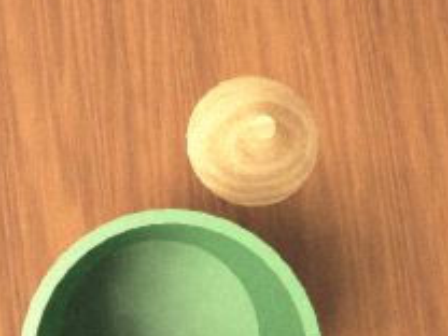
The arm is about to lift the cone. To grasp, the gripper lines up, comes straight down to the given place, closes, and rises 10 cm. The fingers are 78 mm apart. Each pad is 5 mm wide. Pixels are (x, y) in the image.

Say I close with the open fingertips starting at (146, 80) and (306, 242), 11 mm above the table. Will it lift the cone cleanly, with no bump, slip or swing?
No
